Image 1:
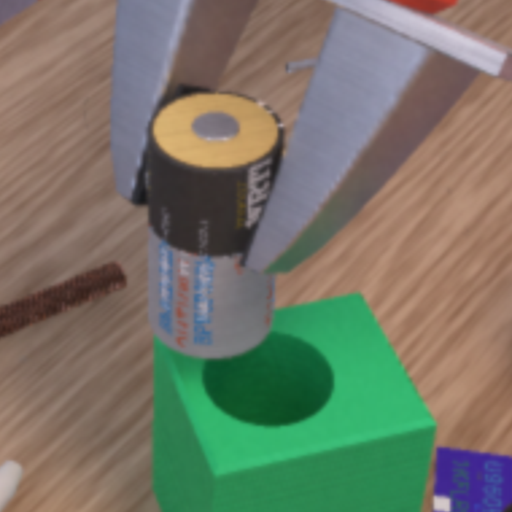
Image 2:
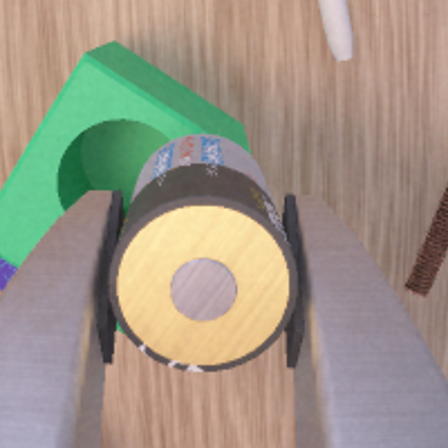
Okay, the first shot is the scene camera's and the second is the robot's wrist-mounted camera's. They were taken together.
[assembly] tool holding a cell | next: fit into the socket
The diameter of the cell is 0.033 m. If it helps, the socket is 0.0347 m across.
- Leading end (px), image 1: (210, 315)
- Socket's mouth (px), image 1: (268, 377)
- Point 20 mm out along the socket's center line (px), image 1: (272, 322)
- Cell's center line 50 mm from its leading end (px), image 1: (214, 165)
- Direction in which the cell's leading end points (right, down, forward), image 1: [-0.02, 0.76, 0.65]
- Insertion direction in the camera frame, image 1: [-0.03, 0.75, 0.66]
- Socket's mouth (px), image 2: (122, 185)
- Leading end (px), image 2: (201, 198)
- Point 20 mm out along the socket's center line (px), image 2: (113, 205)
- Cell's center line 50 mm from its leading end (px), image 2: (202, 267)
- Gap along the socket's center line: 8.6 mm
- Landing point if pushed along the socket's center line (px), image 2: (201, 190)
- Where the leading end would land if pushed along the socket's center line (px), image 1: (209, 338)
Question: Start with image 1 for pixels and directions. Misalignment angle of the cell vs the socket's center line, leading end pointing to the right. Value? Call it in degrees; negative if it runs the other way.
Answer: 1
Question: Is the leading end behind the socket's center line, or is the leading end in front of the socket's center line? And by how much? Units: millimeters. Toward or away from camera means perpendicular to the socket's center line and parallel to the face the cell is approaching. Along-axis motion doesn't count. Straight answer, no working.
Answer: Behind, 13.0 mm
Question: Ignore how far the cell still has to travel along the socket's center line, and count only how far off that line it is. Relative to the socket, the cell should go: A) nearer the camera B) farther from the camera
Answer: A
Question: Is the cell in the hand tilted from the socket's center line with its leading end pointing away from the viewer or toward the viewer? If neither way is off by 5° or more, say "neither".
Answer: neither
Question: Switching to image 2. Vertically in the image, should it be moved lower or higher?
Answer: Higher
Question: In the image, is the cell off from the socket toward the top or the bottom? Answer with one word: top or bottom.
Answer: bottom
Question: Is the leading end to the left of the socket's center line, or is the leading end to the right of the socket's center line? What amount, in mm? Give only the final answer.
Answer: Right, 20.6 mm
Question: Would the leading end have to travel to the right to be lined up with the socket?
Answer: No
